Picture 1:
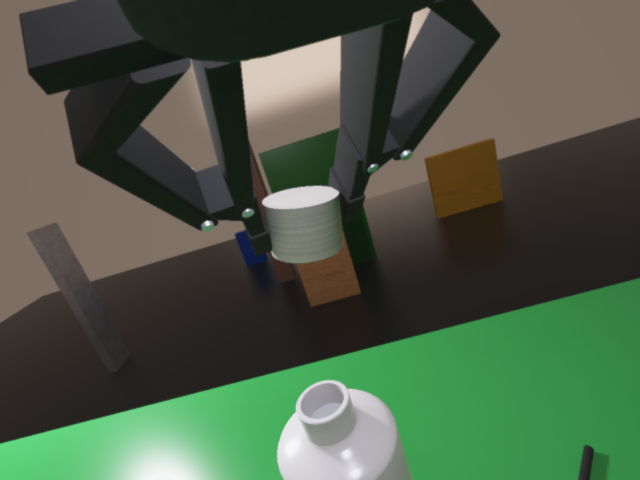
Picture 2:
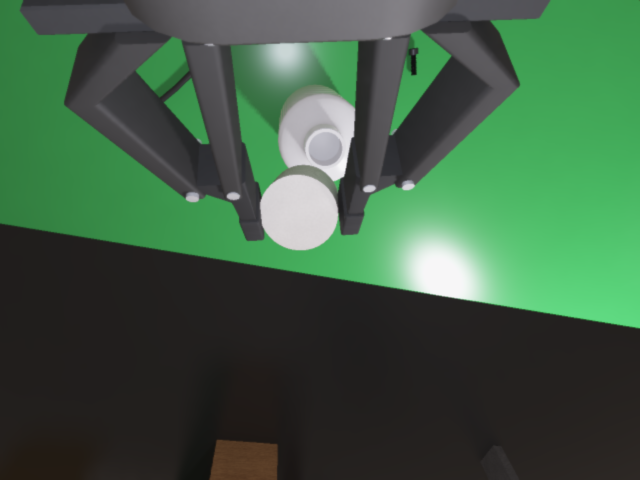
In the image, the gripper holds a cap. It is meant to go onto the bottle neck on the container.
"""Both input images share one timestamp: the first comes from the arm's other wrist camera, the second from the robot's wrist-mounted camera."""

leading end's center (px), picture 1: (307, 247)
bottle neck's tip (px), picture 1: (322, 400)
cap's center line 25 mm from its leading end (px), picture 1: (301, 200)
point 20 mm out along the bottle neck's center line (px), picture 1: (311, 372)
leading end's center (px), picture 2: (304, 198)
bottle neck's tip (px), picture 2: (325, 149)
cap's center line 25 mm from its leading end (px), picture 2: (298, 212)
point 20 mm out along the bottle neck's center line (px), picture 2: (328, 156)
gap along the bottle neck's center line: 87.2 mm
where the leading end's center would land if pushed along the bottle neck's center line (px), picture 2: (298, 156)
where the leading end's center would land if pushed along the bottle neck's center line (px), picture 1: (351, 380)

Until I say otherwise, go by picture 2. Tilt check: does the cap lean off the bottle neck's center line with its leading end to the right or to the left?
right

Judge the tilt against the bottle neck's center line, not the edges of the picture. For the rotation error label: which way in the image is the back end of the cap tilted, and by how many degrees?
Left, 8.7°

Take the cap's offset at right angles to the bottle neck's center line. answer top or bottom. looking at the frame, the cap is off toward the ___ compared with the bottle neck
bottom

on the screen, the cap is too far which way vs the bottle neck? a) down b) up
a

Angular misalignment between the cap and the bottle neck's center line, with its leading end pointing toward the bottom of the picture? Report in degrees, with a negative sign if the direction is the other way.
6.4

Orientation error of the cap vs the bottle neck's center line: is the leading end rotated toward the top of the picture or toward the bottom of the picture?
down

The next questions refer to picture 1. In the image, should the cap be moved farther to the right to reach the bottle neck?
No

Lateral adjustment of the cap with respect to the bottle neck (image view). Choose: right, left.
Left

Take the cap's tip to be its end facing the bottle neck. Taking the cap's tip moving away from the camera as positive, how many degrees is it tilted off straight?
5.9°
